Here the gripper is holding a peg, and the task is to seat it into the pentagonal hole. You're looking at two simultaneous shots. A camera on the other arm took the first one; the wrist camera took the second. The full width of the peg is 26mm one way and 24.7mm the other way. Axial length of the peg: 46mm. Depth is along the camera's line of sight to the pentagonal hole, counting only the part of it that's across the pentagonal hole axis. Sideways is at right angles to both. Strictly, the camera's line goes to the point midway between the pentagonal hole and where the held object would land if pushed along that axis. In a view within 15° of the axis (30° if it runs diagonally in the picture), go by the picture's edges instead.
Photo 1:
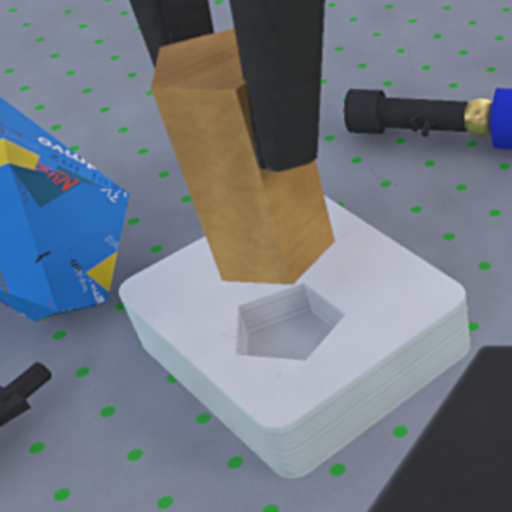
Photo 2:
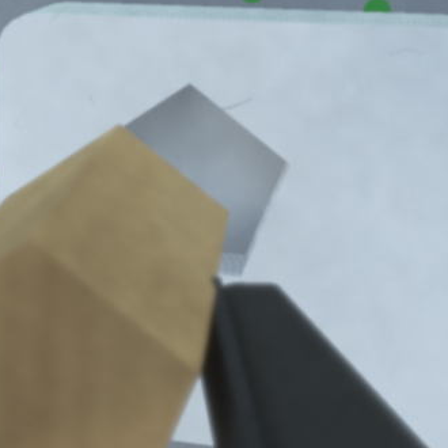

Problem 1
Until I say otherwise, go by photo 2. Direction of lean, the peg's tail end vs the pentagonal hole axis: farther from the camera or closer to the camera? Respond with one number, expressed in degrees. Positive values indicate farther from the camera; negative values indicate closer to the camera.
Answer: -1

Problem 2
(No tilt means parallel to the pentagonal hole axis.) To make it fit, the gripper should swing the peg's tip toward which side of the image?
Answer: Right

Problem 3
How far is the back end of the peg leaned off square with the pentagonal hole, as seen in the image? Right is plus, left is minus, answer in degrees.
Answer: 2°
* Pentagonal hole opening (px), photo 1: (286, 322)
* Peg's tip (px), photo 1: (274, 250)
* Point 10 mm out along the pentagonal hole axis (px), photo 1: (277, 292)
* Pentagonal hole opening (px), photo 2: (183, 189)
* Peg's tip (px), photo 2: (115, 238)
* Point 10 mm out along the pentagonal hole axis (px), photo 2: (174, 208)
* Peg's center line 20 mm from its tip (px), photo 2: (85, 295)
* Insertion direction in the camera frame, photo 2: [0.25, -0.30, 0.92]
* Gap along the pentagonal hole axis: 26 mm
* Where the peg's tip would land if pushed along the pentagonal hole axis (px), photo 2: (148, 185)
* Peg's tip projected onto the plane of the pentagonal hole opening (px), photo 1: (297, 332)

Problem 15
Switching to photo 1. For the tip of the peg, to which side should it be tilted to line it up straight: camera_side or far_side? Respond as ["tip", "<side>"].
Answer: ["tip", "far_side"]

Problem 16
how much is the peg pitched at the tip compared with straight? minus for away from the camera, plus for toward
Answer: +2°
